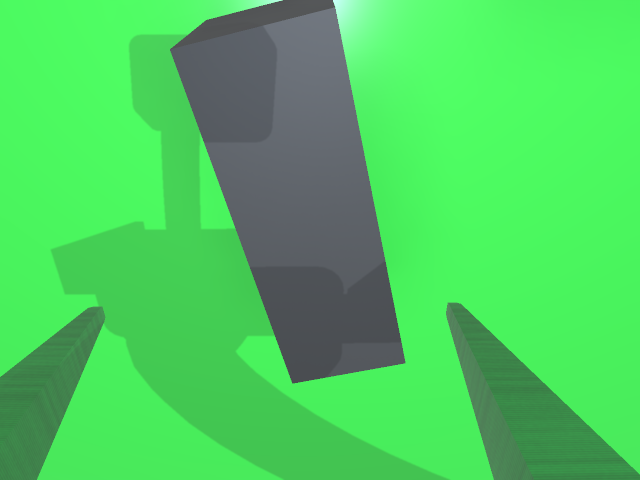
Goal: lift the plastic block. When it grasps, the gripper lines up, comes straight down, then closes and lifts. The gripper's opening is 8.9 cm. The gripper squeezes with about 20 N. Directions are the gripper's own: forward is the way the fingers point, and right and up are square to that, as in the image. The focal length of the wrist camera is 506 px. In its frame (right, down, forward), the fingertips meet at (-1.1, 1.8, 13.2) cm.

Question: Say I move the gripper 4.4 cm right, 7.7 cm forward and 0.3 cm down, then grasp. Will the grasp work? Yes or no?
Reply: No
